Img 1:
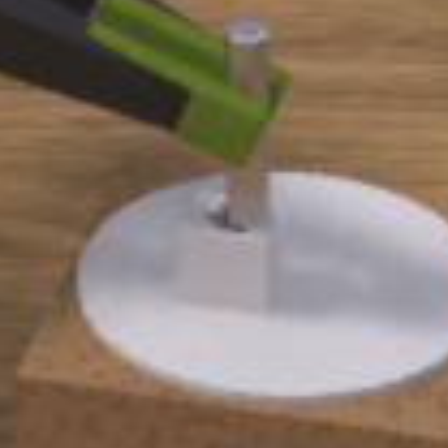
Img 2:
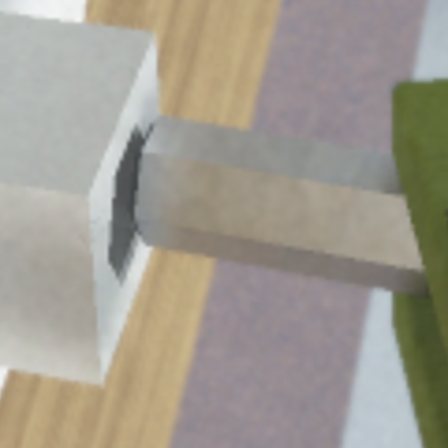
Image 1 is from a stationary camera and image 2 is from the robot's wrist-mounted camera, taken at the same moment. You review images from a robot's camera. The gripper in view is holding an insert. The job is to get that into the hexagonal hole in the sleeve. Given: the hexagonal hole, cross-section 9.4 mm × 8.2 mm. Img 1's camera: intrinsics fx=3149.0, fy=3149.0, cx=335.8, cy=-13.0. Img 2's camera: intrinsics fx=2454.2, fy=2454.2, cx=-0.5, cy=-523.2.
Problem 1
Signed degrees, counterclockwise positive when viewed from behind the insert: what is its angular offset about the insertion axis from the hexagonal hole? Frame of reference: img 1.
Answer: -4.6
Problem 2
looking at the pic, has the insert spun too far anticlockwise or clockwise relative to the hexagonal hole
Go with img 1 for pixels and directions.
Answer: clockwise
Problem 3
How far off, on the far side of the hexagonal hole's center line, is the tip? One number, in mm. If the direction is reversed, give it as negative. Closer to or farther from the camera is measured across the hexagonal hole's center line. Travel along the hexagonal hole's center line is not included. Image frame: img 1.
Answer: -0.8
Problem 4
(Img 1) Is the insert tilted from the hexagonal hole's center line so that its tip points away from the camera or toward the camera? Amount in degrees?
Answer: 0.6° toward
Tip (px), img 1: (247, 219)
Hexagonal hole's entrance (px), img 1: (232, 217)
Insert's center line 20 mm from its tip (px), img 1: (247, 121)
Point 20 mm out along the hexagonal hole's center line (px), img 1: (235, 120)
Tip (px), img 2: (144, 178)
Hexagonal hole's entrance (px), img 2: (129, 204)
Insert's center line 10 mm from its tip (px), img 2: (298, 205)
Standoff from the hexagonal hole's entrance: 0.3 mm
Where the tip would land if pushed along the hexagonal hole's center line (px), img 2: (140, 178)
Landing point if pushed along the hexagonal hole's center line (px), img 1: (247, 220)
